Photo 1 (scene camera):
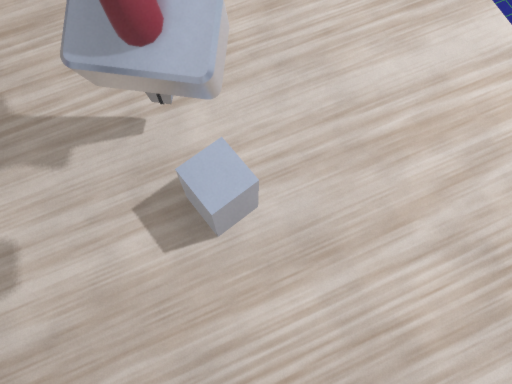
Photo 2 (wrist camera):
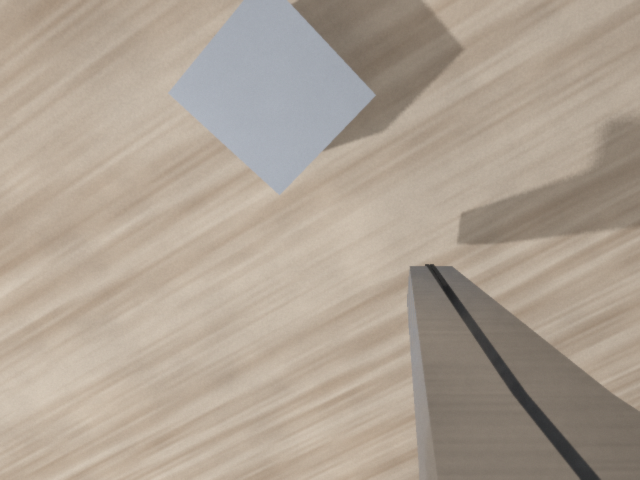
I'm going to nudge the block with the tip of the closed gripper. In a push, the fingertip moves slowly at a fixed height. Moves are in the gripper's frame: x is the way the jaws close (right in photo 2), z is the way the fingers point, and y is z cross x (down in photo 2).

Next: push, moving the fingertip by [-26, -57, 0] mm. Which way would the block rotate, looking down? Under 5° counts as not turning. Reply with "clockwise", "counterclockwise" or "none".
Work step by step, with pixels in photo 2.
The push goes from [427, 280] to [348, 83].
In photo 2, it goes mostly up.
The center of mass is at [279, 91].
The push's line passes right of the center of mass.
Pushing up, right of the center of mass, turns it counterclockwise.
Answer: counterclockwise

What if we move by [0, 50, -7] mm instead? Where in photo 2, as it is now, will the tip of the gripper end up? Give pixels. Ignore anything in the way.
[419, 425]
